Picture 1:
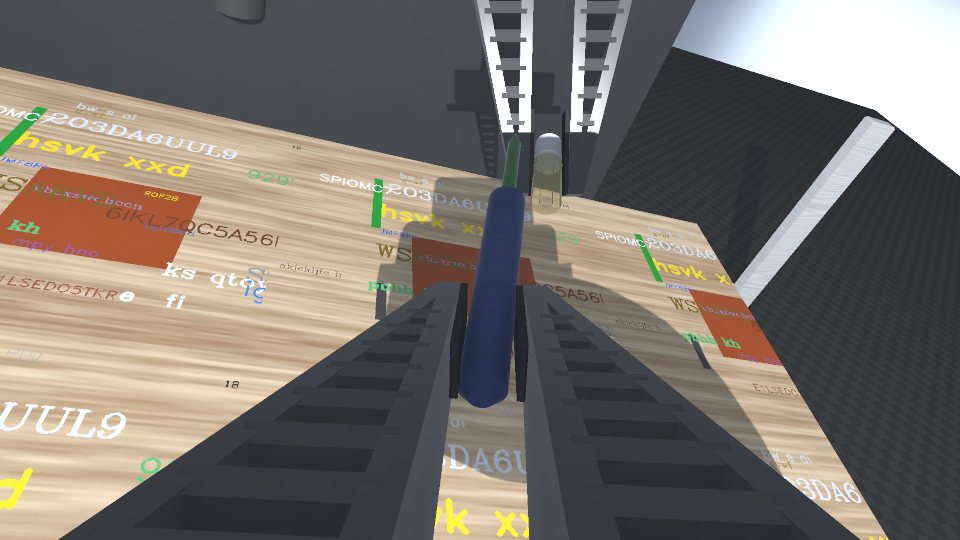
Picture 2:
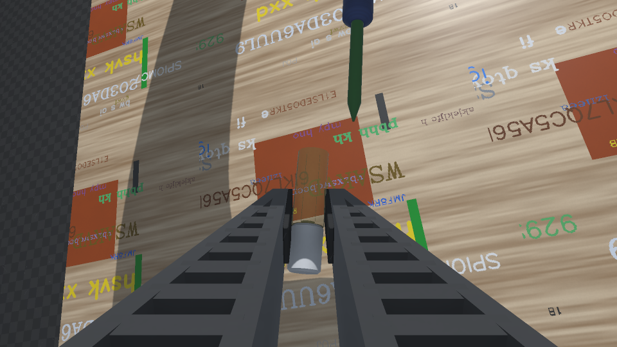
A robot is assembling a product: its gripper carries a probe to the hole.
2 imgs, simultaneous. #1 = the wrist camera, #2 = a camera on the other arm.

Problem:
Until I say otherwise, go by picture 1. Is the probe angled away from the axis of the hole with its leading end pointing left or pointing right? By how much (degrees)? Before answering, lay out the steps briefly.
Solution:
Leading end at (515, 134)
50 mm back along its center line: (497, 270)
If it were straight, that would be at (496, 268)
The difference has a component of 1.3 px right
At about 5.62 px/mm, that's 1.3 / 5.62 = 0.2 mm
Its tail end leans asin(0.2 / 50) = 0° that way
Answer: 0°
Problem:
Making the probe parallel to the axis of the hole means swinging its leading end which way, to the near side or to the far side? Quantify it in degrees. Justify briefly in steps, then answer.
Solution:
Leading end at (515, 134)
50 mm back along its center line: (497, 270)
If it were straight, that would be at (496, 268)
The difference has a component of 2.2 px to the far side
At about 4.28 px/mm, that's 2.2 / 4.28 = 0.5 mm
Its tail end leans asin(0.5 / 50) = 1° that way, so its leading end points to the near side
Answer: 1° to the far side
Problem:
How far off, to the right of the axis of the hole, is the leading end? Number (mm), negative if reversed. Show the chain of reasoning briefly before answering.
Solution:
Leading end at (515, 134), hole at (546, 202)
Gap along the axis ≈ 0.2 mm
Pushed straight in, it lands at (515, 134)
Its miss has a component of 36.3 px left
Scale that way ≈ 4.0 px/mm
Offset = 36.3 / 4.0 = 9.1 mm
Answer: -9.1
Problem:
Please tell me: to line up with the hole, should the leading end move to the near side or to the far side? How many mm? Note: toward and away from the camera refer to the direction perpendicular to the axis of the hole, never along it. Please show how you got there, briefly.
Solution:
Picture 1: leading end at (515, 134), hole at (546, 202)
Picture 2: leading end at (353, 121), hole at (313, 153)
Let g be the gap along the axis, d the offset away from picture 1's camera, and s the offset to the right in picture 1
s ≈ -9.1 mm
In picture 1 it looks -15.9 mm out along the axis: 0.56 g + 0.83 d + 0.04 s = -15.9
In picture 2 it looks 7.6 mm out along the axis: 0.92 g - 0.39 d - 0.02 s = 7.6
Solving: g = 0.1 mm, d = -18.8 mm
Answer: 18.8 mm to the far side
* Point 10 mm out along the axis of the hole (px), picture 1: (544, 224)
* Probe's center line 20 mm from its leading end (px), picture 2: (356, 46)
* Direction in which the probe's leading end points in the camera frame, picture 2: [-0.08, 0.93, -0.35]
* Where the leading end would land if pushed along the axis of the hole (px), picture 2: (353, 122)
